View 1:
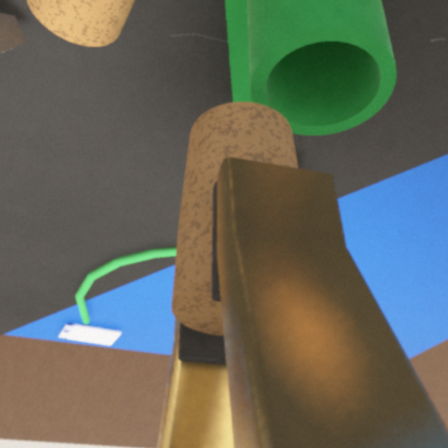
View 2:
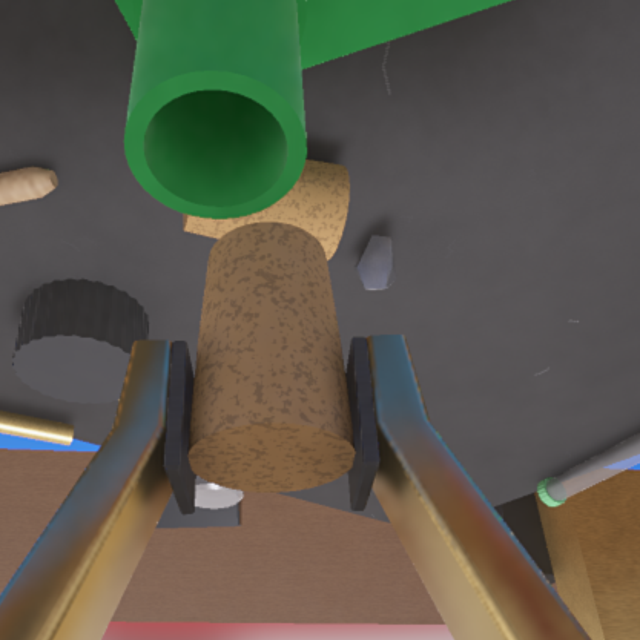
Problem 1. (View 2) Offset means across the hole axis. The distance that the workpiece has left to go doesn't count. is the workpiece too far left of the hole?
no

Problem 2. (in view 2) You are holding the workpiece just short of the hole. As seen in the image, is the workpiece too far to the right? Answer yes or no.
Yes

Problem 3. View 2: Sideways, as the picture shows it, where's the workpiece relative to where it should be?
Too far right

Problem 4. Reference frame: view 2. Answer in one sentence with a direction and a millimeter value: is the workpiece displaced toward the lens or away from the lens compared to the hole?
It is displaced 17 mm away from the lens.

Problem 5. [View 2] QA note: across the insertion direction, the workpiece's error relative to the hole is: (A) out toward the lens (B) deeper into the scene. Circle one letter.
B

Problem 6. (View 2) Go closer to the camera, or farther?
Closer.
